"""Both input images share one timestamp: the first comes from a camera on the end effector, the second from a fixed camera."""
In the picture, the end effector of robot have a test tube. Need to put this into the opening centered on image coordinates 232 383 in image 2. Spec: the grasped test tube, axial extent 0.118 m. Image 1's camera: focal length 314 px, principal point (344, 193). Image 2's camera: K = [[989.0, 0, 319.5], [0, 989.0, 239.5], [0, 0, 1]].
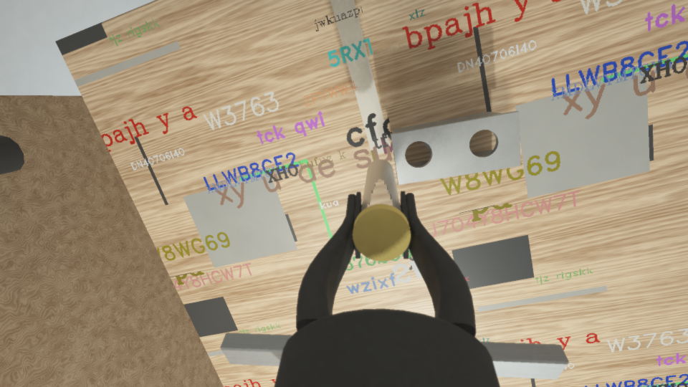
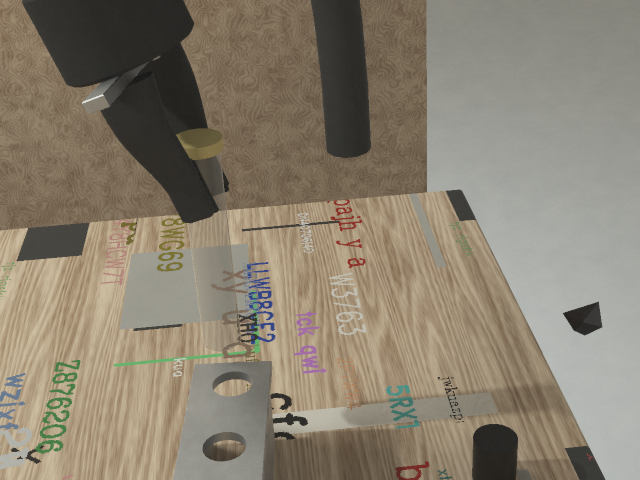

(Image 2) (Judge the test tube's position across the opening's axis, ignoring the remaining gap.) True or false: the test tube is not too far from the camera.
False

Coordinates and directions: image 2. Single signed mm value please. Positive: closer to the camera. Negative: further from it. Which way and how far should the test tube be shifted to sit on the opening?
31.7

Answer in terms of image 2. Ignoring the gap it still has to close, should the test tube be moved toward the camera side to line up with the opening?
Yes

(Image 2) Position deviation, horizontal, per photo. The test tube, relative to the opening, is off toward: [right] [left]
Left
